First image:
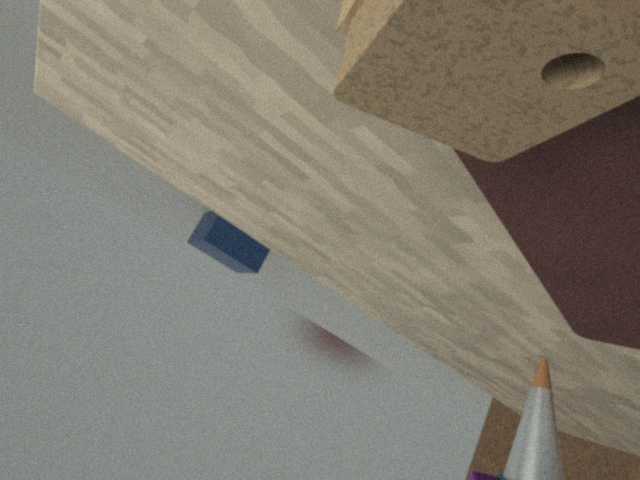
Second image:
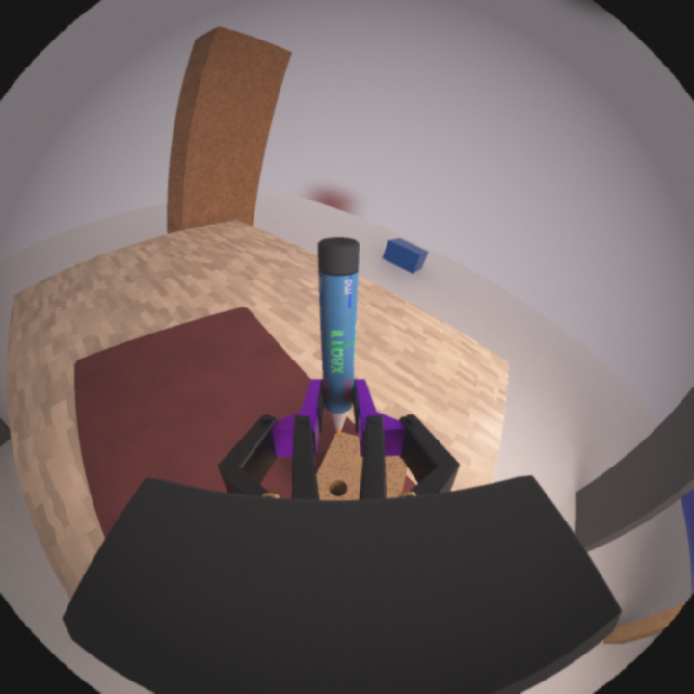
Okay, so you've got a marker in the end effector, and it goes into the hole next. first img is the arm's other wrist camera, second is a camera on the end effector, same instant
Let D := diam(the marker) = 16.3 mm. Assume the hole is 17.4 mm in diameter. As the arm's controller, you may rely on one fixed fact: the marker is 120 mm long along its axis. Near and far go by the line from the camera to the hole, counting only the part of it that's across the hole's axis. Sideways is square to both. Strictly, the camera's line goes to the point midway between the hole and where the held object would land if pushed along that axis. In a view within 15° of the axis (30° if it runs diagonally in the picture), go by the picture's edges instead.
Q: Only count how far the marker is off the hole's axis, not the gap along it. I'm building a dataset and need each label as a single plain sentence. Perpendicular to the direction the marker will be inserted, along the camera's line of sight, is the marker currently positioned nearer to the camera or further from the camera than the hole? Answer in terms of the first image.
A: It is positioned further from the camera.
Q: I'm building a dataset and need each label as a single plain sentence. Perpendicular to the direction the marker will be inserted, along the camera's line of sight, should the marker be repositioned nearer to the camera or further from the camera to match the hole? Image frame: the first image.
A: It should be repositioned nearer to the camera.
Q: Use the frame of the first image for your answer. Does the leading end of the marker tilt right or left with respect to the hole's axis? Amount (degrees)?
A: 1° left
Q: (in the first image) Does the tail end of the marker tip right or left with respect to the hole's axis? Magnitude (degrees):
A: 1° right
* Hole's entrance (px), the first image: (572, 71)
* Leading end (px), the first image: (544, 358)
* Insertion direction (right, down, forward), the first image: [0.22, -0.95, 0.24]
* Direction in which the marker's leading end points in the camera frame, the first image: [0.20, -0.95, 0.24]
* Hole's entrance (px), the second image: (338, 488)
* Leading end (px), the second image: (338, 433)
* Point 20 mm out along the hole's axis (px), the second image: (338, 478)
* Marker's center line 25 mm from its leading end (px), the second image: (338, 409)
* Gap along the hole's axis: 87 mm
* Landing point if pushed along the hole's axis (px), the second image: (337, 487)
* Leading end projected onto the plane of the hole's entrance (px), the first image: (573, 73)
